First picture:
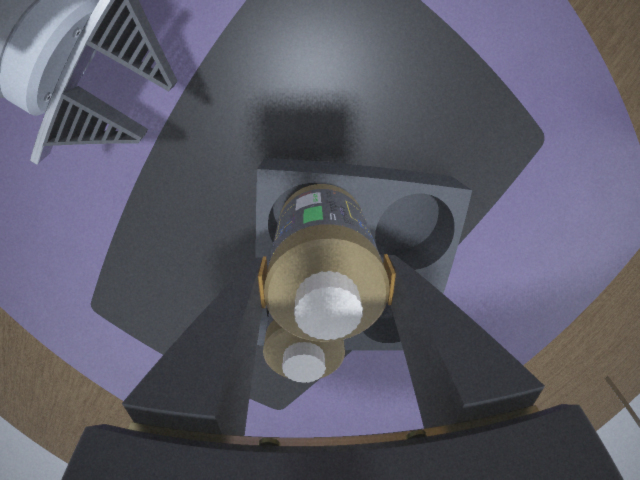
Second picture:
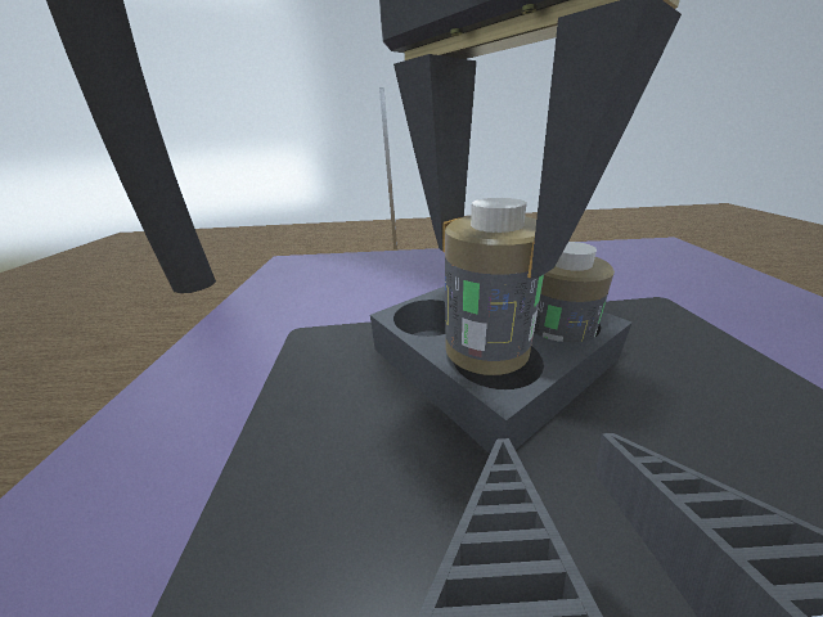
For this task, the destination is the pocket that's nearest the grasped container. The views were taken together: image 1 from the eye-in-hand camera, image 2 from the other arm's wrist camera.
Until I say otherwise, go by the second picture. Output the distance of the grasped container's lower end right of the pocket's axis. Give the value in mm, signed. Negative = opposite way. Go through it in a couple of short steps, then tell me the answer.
Leading end at (486, 349), pocket at (496, 358)
Gap along the axis ≈ 6.6 mm
Pushed straight in, it lands at (485, 356)
Its miss has a component of 11.1 px left
Scale that way ≈ 1.45 px/mm
Offset = 11.1 / 1.45 = 7.7 mm
So: -7.7
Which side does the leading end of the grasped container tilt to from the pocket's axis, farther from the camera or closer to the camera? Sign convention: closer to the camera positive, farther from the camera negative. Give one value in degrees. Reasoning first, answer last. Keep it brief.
Leading end at (486, 349)
50 mm back along its center line: (491, 284)
If it were straight, that would be at (491, 284)
The difference has a component of 0.0 px closer to the camera
At about 0.69 px/mm, that's 0.0 / 0.69 = 0.0 mm
Its rear end leans asin(0.0 / 50) = 0° that way
So: 0
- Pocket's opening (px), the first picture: (312, 225)
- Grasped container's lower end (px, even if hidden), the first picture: (321, 223)
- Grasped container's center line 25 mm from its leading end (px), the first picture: (322, 239)
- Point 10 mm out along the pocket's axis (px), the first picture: (312, 231)
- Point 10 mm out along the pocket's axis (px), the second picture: (498, 346)
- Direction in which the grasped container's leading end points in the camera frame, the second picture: [0.04, 0.86, 0.52]
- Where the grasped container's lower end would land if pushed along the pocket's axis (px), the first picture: (321, 220)
